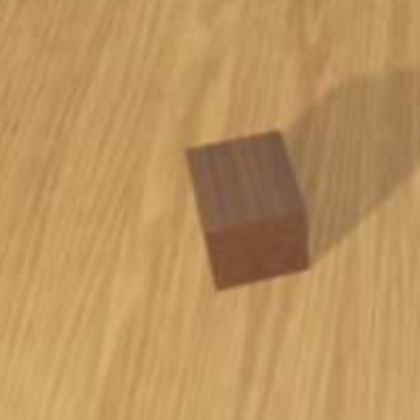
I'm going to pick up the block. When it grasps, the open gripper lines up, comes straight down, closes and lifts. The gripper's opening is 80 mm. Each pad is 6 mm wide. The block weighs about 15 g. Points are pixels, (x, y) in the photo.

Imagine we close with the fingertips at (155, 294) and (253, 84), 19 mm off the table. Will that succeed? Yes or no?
No
